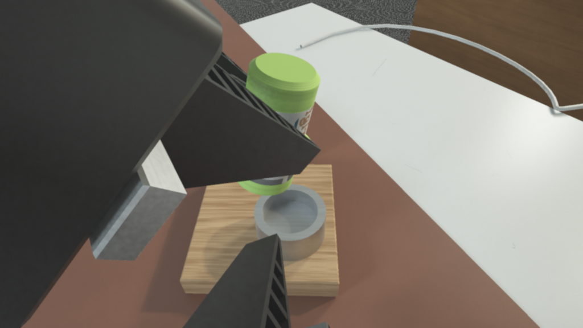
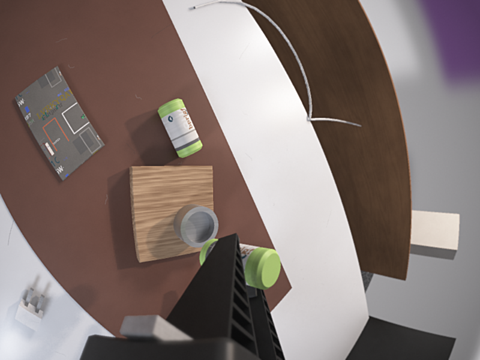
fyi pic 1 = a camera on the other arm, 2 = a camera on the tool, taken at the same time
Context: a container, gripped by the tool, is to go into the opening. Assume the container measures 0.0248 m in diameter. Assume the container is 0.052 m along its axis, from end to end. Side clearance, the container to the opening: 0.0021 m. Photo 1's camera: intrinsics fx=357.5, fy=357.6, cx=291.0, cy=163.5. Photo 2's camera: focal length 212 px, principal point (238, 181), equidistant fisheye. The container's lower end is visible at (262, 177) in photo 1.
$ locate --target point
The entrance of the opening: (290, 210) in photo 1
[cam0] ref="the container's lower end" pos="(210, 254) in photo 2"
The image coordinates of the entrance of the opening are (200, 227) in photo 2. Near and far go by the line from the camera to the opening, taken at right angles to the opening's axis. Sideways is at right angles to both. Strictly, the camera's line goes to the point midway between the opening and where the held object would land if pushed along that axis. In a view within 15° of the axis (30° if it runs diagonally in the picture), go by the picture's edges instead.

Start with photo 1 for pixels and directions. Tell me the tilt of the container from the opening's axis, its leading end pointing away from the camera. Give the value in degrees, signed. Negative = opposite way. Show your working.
If it were straight, the container would be seen about 45° from end-on
It's seen about 47° from end-on
Its back end leans 47 - 45 = 2° farther from the camera, so its leading end points closer to the camera
Answer: -2
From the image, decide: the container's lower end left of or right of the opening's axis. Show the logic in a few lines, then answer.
Leading end at (262, 177), opening at (290, 210)
Gap along the axis ≈ 36.0 mm
Pushed straight in, it lands at (268, 228)
Its miss has a component of 22.7 px left
Scale that way ≈ 1.97 px/mm
Offset = 22.7 / 1.97 = 11.5 mm
Answer: Left
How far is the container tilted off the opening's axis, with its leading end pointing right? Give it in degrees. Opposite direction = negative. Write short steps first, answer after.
Leading end at (262, 177)
50 mm back along its center line: (285, 71)
If it were straight, that would be at (250, 72)
The difference has a component of 34.7 px right
At about 2.99 px/mm, that's 34.7 / 2.99 = 11.6 mm
Its back end leans asin(11.6 / 50) = 13° that way, so its leading end points left
Answer: -13
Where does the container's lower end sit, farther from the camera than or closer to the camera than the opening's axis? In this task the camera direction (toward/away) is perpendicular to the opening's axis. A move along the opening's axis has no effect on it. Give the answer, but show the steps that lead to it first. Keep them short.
Photo 1: leading end at (262, 177), opening at (290, 210)
Photo 2: leading end at (210, 254), opening at (200, 227)
Let g be the gap along the axis, d the offset away from photo 1's camera, and s the offset to the right in photo 1
s ≈ -11.5 mm
In photo 1 it looks 14.3 mm out along the axis: 0.63 g + 0.78 d + 0.04 s = 14.3
In photo 2 it looks 15.4 mm out along the axis: 0.49 g - 0.54 d + 0.68 s = 15.4
Solving: g = 36.1 mm, d = -10.2 mm
Answer: Closer
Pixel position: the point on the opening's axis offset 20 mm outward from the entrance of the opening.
(288, 183)
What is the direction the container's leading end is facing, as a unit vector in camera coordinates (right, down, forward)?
[-0.20, 0.75, 0.63]
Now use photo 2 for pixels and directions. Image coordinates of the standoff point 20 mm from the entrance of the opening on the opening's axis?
(211, 232)
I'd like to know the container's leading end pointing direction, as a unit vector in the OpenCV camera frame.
[-0.76, 0.04, 0.65]
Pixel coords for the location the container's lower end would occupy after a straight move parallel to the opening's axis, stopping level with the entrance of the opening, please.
(190, 241)
